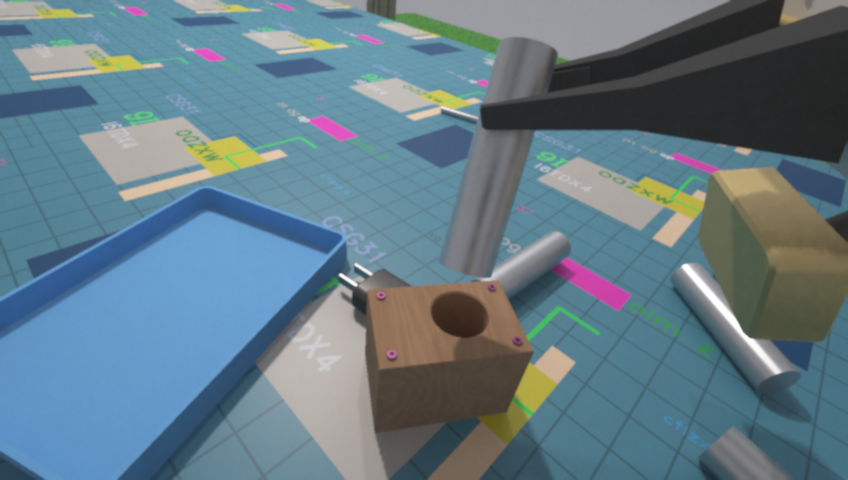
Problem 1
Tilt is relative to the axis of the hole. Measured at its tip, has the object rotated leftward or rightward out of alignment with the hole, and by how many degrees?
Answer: Leftward, 3°

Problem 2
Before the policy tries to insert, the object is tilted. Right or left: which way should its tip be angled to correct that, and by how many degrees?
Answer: Right, 3 degrees

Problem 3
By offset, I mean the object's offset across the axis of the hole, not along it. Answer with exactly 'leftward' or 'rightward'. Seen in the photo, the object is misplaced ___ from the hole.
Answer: leftward

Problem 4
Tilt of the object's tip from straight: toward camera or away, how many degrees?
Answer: Toward, 30°

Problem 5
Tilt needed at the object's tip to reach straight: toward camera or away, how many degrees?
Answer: Away, 30°

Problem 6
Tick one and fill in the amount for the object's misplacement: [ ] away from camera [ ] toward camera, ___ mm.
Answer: Toward camera, 3.2 mm
